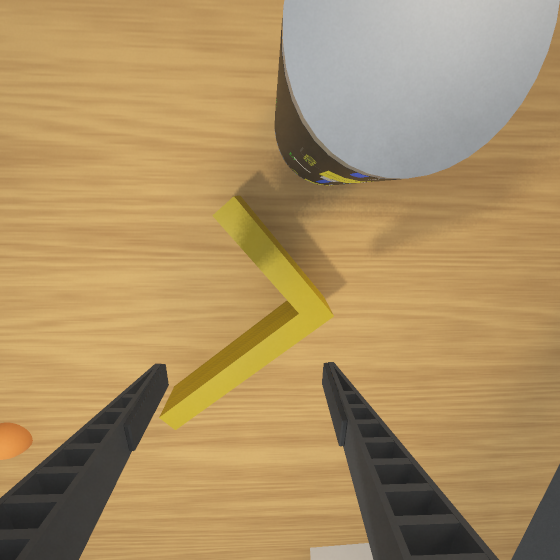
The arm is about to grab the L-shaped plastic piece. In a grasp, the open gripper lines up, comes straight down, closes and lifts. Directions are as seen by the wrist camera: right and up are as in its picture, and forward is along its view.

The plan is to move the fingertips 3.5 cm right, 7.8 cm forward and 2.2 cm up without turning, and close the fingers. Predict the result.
It's held firmly, and lifts cleanly.

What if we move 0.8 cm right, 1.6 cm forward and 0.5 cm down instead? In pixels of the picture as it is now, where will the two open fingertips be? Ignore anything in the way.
[196, 373] and [332, 372]

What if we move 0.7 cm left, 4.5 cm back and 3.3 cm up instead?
[72, 311] and [324, 311]
